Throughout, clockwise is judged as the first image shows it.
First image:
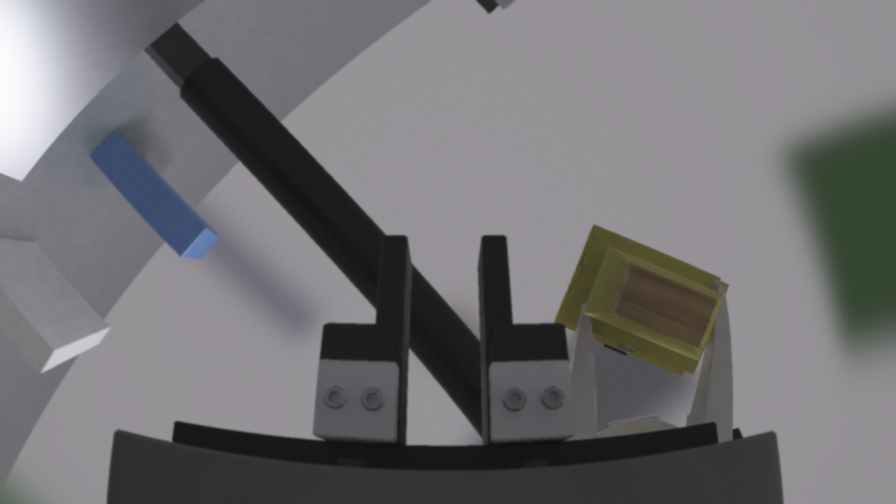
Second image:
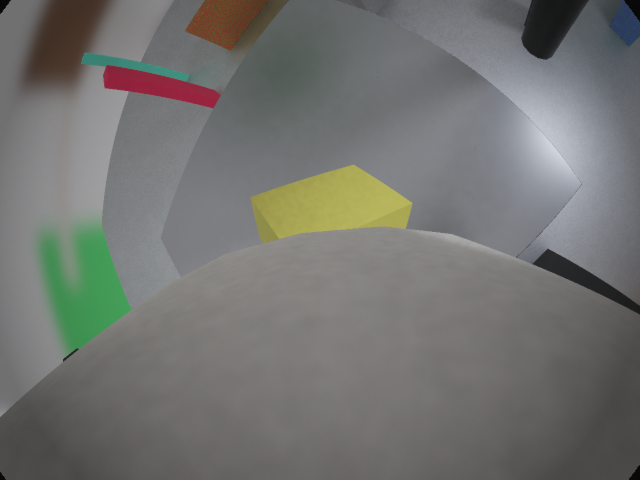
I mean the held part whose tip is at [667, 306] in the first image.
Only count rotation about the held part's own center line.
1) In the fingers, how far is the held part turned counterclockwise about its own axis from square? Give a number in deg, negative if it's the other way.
-31.0
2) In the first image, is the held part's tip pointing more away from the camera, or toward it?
Toward
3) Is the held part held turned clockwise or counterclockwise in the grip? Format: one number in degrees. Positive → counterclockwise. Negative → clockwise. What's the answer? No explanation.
-31.0
